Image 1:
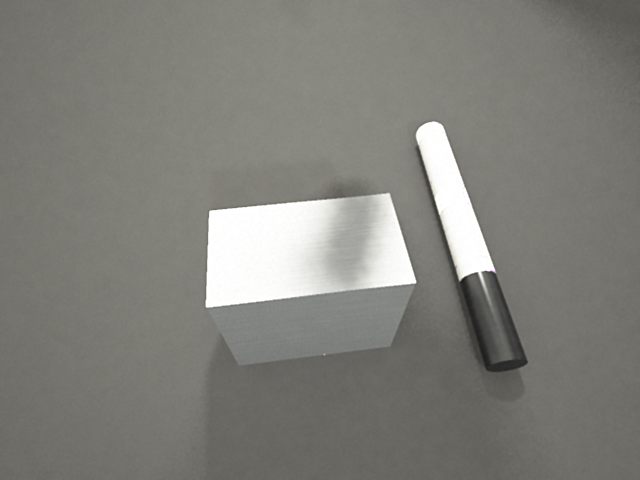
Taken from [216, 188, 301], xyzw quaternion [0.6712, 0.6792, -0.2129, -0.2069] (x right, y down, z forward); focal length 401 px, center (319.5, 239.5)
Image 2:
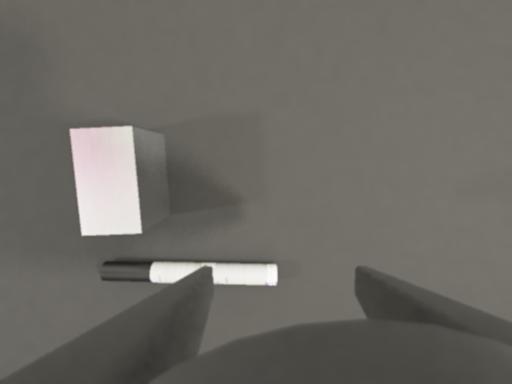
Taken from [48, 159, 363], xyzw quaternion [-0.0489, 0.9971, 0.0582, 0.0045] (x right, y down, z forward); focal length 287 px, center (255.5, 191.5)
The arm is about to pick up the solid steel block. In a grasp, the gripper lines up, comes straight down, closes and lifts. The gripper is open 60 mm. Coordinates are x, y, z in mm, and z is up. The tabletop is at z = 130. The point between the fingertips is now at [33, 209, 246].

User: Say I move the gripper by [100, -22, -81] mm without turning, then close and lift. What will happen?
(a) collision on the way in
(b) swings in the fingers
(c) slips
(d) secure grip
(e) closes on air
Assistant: d

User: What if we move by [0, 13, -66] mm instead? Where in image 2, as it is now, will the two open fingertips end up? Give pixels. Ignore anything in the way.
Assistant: [228, 257] and [319, 257]

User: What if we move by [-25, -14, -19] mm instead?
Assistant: [272, 242] and [396, 242]
